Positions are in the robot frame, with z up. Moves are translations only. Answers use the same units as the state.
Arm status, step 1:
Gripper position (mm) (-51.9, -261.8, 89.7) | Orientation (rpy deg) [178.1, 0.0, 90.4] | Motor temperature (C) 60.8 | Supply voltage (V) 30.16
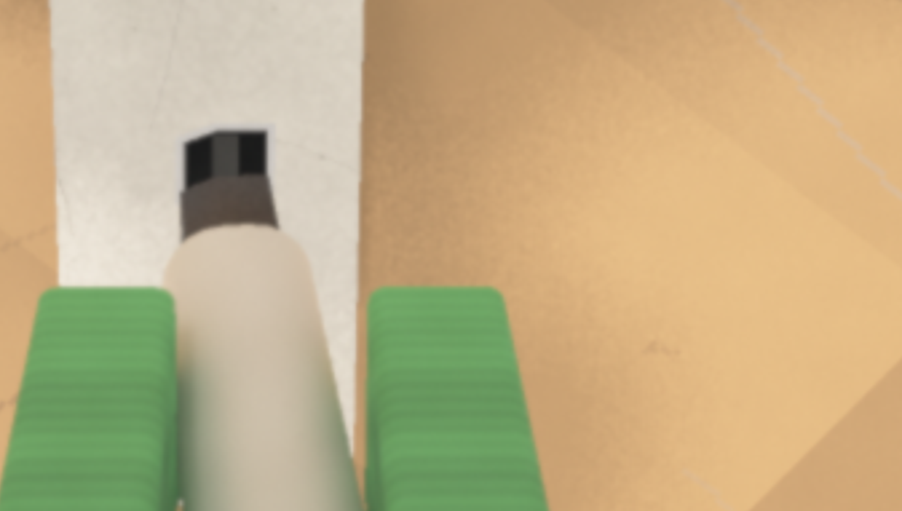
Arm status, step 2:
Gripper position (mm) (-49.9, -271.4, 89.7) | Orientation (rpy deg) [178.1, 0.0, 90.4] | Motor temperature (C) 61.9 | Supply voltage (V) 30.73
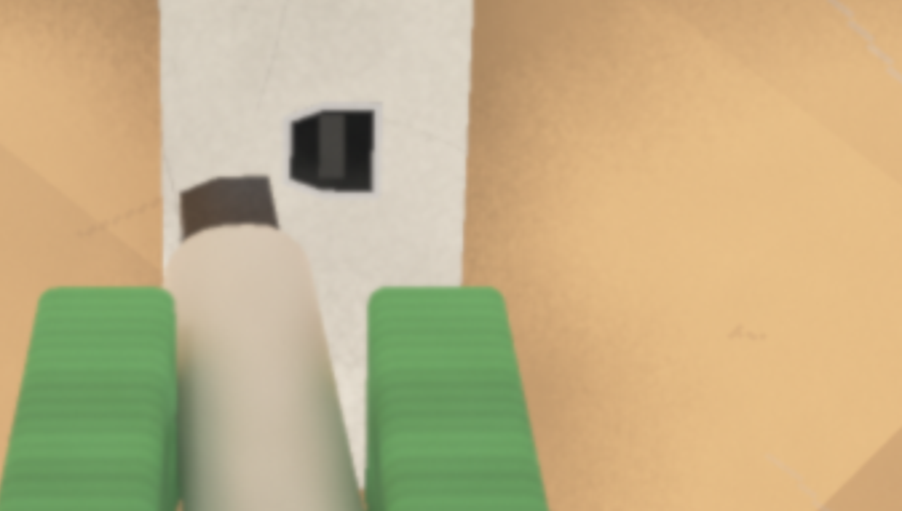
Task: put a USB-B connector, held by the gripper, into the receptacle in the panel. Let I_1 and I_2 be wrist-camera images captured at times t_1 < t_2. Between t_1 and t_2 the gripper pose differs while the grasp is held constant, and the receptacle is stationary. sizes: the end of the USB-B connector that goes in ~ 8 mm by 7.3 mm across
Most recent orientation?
[178.1, 0.0, 90.4]
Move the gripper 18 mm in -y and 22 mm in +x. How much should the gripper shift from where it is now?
(22.0, -18.0, 0.0)
